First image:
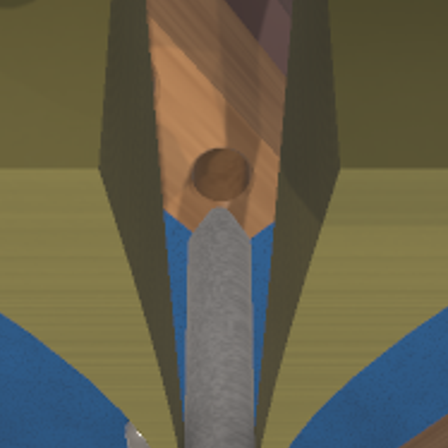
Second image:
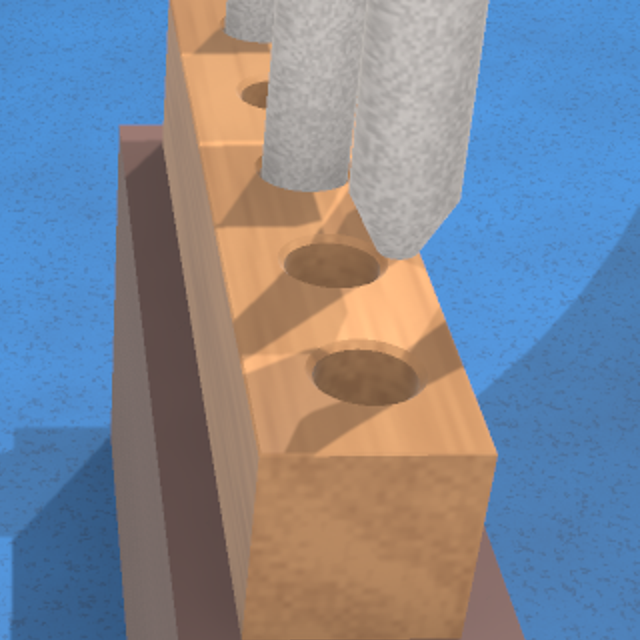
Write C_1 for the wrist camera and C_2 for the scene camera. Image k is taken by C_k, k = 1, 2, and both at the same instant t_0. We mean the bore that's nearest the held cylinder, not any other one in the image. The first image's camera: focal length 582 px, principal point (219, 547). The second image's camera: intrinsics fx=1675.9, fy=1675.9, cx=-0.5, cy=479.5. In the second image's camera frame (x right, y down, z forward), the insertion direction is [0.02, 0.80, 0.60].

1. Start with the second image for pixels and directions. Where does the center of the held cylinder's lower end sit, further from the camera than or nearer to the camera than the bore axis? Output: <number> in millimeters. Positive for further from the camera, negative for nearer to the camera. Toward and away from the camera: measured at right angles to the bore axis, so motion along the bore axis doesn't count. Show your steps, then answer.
The second image: tip at (397, 249), bore at (366, 371)
The first image: tip at (219, 217), bore at (221, 179)
Let g be the gap along the axis, d the offset away from the second image's camera, and s the offset to the right in the second image
s ≈ 2.0 mm
In the second image it looks 17.9 mm out along the axis: 0.84 g + 0.54 d = 17.9
In the first image it looks 7.9 mm out along the axis: 0.65 g - 0.67 d - 0.37 s = 7.9
Solving: g = 18.2 mm, d = 4.8 mm
Answer: 4.8

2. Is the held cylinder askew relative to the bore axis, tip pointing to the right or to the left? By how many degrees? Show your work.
Tip at (397, 249)
30 mm back along its center line: (421, 51)
If it were straight, that would be at (425, 50)
The difference has a component of 4.3 px to the left
At about 7.71 px/mm, that's 4.3 / 7.71 = 0.6 mm
Its back end leans asin(0.6 / 30) = 1° that way, so its tip points to the right
Answer: 1 degree right
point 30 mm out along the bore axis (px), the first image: (222, 270)
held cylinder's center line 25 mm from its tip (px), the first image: (219, 302)
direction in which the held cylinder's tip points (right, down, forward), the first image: [0.00, -0.96, 0.28]
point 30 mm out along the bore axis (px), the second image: (391, 189)
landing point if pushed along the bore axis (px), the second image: (382, 356)
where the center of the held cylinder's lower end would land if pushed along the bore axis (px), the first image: (218, 161)
